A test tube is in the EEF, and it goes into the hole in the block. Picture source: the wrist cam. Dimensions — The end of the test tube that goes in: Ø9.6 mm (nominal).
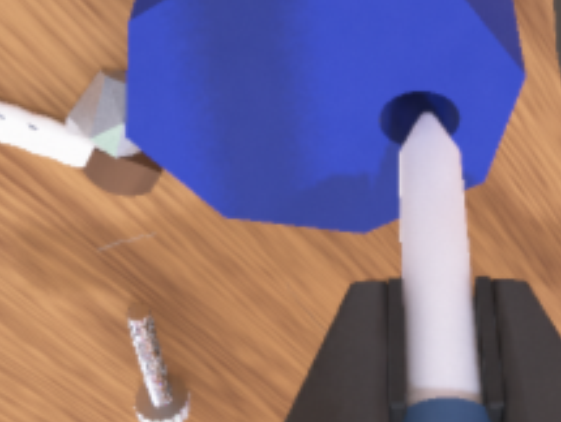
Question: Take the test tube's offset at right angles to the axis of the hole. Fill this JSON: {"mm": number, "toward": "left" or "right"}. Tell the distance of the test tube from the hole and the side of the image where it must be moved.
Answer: {"mm": 1.3, "toward": "left"}
